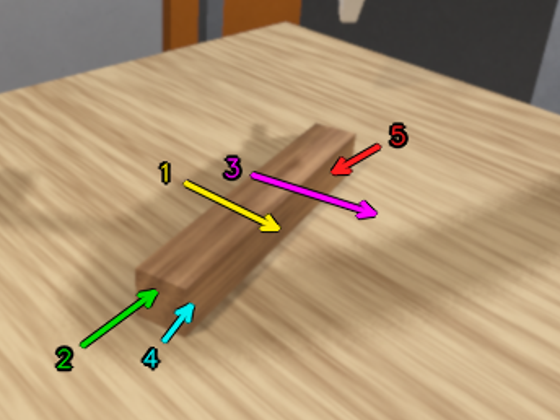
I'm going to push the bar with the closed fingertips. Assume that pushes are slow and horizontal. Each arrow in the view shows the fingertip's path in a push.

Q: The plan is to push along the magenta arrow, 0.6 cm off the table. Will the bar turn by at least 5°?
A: Yes.
